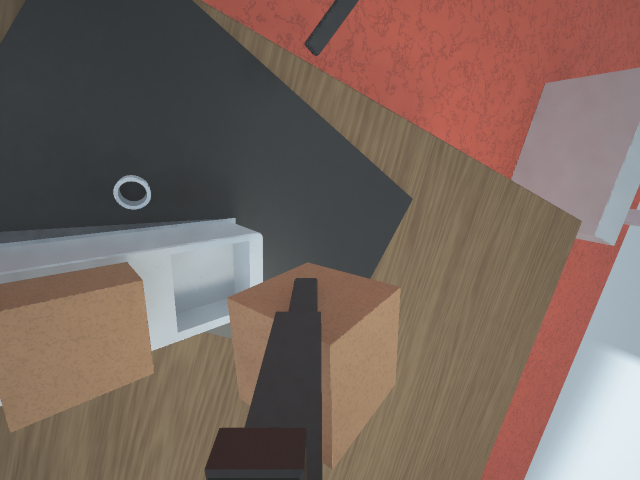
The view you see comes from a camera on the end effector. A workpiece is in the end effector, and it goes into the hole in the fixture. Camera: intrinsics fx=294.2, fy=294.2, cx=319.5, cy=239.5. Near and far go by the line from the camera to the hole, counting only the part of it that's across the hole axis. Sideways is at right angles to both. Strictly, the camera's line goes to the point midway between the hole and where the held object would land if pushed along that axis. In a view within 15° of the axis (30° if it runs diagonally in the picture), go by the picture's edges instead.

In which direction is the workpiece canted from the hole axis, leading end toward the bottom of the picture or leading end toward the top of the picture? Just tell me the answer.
Down
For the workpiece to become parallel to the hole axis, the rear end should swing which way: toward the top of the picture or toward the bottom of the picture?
Down
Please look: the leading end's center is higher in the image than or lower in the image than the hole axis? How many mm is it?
Higher, 2.0 mm
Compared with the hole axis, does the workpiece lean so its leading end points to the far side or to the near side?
Near side
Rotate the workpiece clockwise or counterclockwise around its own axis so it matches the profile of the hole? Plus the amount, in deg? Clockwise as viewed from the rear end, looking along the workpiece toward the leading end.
Clockwise, 3 deg
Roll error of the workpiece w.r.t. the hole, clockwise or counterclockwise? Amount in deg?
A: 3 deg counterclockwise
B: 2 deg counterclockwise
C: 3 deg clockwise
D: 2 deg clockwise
A
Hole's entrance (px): [215, 284]
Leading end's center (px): [276, 324]
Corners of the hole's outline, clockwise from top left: [170, 254], [249, 240], [250, 307], [177, 332]
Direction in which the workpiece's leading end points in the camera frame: [-0.78, -0.15, 0.61]
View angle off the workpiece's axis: 50 deg
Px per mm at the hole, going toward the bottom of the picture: 1.4
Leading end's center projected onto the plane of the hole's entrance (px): [216, 281]
